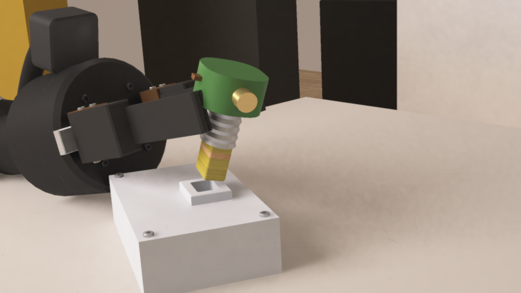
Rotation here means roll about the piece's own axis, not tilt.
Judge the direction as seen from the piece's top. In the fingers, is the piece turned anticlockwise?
No
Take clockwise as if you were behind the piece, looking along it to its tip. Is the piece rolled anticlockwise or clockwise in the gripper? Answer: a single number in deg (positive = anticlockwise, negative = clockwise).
-30
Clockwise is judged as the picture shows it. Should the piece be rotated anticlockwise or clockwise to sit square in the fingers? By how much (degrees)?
Anticlockwise, 30°
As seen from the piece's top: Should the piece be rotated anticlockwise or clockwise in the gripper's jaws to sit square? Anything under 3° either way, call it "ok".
Anticlockwise
